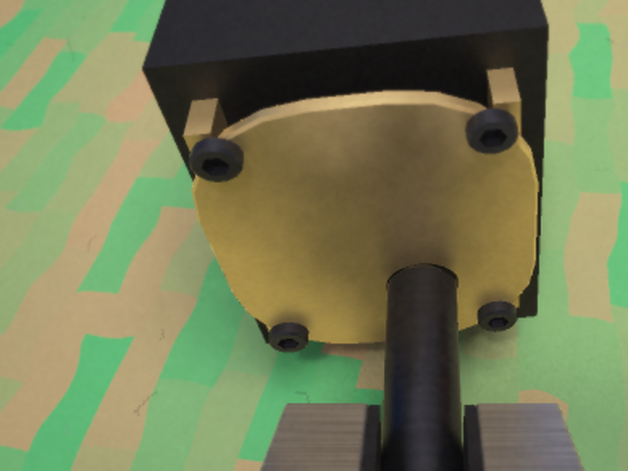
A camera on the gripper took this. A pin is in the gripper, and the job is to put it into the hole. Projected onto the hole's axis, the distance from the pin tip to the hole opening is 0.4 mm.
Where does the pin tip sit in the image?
(422, 278)
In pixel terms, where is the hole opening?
(422, 285)
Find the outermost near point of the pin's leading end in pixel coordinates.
(421, 264)
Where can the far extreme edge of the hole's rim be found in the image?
(423, 304)
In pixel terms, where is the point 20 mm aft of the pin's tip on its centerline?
(422, 430)
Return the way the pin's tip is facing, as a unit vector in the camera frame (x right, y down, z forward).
[0.00, -0.67, 0.75]
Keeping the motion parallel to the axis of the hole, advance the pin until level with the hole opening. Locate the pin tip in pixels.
(421, 276)
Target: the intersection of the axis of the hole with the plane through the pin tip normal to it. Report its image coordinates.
(422, 287)
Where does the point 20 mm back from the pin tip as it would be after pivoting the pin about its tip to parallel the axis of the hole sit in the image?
(432, 430)
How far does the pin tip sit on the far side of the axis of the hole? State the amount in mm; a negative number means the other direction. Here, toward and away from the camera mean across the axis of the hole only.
-2.1
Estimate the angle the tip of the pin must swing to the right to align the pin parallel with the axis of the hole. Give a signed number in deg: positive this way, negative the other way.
-4
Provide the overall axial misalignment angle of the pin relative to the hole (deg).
4 degrees
